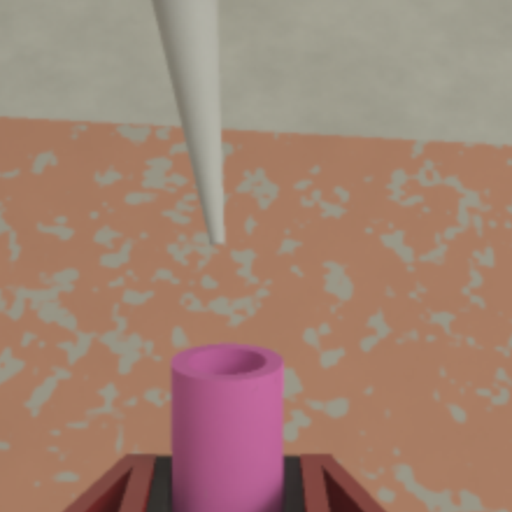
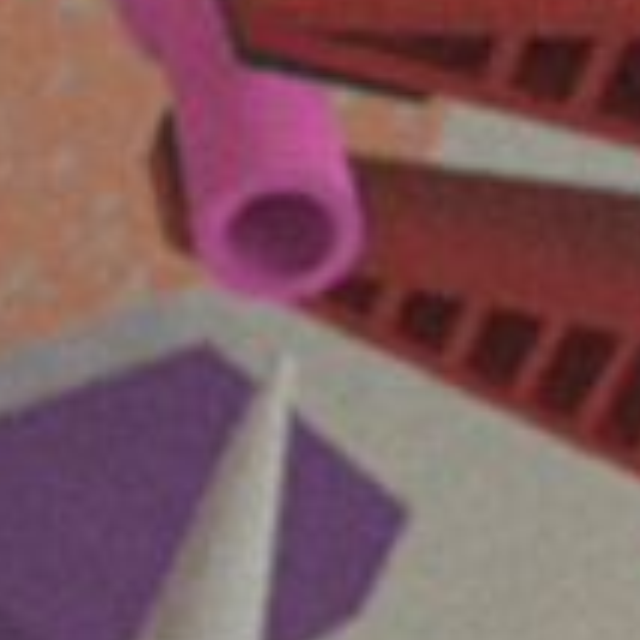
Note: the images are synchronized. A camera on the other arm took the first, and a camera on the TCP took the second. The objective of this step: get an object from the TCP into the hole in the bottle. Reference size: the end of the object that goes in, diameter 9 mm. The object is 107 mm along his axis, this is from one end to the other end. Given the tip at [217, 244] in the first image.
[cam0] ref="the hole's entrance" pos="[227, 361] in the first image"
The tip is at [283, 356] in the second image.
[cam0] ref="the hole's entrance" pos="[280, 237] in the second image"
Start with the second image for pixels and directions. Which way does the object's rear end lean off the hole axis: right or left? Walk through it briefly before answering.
Tip at [283, 356]
20 mm back along its center line: [229, 543]
If it were straight, that would be at [322, 536]
The difference has a component of 91.7 px left
At about 14.07 px/mm, that's 91.7 / 14.07 = 6.5 mm
Its rear end leans asin(6.5 / 20) = 19° that way, so its tip points right
=> left
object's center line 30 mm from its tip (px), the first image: [186, 16]
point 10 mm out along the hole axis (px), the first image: [226, 283]
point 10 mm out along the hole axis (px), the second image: [297, 311]
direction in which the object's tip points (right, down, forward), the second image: [0.04, -0.67, 0.74]
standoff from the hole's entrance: 14.7 mm
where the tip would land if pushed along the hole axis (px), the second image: [259, 244]
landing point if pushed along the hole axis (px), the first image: [217, 357]
